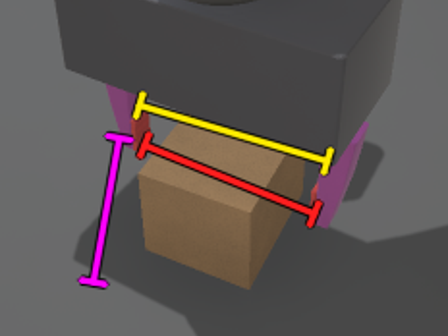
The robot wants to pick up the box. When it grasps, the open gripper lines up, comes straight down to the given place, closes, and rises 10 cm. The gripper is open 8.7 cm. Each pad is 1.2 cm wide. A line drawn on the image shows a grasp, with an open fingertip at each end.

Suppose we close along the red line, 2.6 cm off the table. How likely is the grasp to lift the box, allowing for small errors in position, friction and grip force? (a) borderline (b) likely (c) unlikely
b
